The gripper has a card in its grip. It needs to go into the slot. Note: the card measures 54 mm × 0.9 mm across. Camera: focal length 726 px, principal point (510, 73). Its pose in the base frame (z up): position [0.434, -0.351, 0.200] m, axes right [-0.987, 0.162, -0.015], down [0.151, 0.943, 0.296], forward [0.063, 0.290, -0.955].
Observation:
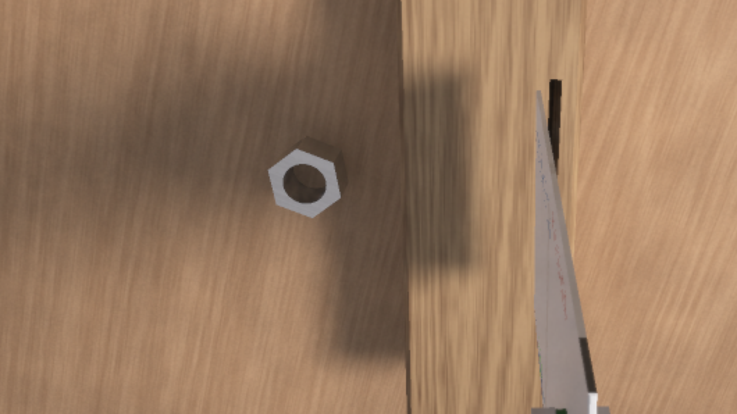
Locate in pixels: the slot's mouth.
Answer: (551, 187)
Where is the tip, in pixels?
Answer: (537, 204)
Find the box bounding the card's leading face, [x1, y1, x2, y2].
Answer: [534, 96, 540, 302]
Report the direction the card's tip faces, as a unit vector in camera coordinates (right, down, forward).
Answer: [-0.02, -0.32, 0.95]
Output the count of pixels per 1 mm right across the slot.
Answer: 4.1
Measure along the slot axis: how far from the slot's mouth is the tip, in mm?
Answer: 17.6 mm
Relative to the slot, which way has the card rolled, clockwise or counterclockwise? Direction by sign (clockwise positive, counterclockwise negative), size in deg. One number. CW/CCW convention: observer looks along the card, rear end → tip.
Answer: -1
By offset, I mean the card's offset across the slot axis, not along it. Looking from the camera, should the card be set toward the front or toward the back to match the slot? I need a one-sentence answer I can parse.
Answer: It should be set toward the back.
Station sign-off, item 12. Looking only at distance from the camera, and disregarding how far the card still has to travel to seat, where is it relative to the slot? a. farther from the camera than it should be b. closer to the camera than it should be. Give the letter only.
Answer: b
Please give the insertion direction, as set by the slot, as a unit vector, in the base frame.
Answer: [0.00, 0.00, -1.00]
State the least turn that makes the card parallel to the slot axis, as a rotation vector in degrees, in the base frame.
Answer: [2, 2, 0]
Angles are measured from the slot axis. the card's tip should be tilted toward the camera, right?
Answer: no
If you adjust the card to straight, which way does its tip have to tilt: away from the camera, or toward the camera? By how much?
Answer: Away from the camera, 2 degrees
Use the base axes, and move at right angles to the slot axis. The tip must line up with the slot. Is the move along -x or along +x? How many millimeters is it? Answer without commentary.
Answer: 3.1 mm -x
